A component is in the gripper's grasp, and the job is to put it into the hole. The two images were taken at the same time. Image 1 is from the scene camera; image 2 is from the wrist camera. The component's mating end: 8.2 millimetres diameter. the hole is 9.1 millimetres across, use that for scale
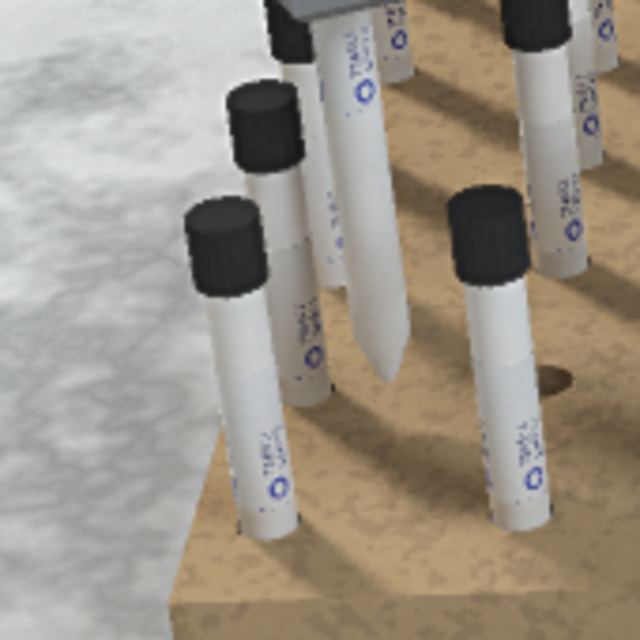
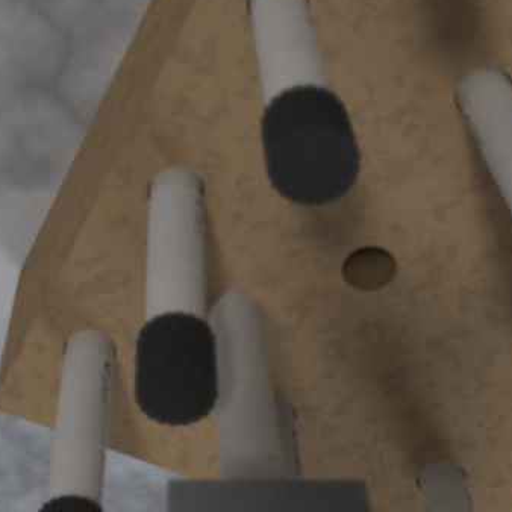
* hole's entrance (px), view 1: (542, 381)
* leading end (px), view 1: (388, 379)
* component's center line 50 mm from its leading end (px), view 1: (345, 58)
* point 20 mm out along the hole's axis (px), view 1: (529, 261)
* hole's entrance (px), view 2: (369, 269)
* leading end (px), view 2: (232, 292)
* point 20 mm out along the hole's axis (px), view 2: (389, 345)
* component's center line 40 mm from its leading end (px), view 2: (250, 462)
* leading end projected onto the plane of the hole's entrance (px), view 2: (230, 267)
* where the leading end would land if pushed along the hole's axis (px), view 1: (393, 421)

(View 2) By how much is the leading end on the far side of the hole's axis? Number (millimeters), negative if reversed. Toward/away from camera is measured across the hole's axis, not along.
-4.5

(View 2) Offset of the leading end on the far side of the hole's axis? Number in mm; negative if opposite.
-4.5

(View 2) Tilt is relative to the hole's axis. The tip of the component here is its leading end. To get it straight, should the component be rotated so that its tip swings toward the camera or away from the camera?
Toward the camera

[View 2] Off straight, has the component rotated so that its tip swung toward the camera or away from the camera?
Away from the camera

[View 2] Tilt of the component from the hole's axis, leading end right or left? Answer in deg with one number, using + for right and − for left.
-1

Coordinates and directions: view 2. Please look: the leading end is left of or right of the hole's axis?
left

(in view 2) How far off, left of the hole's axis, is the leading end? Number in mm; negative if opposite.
22.4
